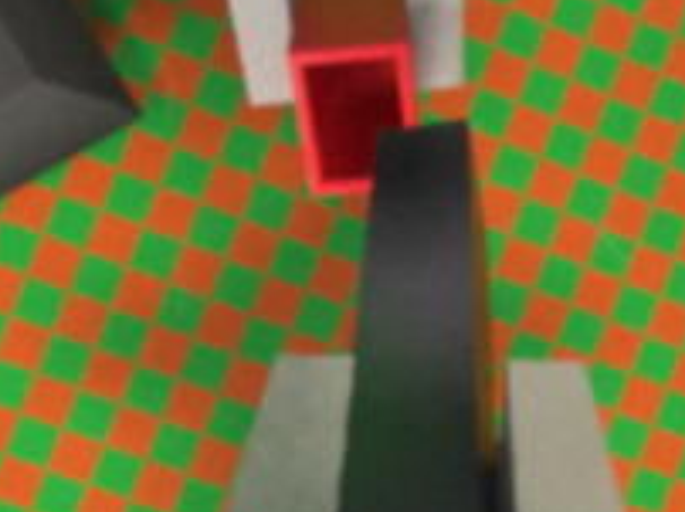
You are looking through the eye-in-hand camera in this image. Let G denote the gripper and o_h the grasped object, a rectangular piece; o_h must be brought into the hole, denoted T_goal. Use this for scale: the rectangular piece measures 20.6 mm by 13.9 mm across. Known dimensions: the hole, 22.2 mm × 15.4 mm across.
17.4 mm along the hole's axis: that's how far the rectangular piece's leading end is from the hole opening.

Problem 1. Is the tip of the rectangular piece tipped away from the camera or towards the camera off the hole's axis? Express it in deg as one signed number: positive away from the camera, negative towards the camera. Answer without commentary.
-1

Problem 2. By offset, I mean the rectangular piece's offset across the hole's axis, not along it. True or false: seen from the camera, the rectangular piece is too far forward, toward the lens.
False

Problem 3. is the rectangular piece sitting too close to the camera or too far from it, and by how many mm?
too far from the camera, 1 mm

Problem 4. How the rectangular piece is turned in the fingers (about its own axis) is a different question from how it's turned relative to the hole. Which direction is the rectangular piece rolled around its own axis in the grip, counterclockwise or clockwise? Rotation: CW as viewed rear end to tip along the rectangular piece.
counterclockwise

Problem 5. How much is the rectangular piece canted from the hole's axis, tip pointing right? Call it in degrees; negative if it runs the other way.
4
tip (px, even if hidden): (433, 180)
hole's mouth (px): (358, 123)
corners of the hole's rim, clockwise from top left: (302, 66), (397, 57), (409, 176), (322, 184)
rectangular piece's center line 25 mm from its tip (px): (431, 275)
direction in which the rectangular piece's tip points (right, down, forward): [0.01, -0.63, 0.78]
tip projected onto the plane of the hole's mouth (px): (429, 129)
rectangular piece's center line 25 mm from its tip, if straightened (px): (442, 273)
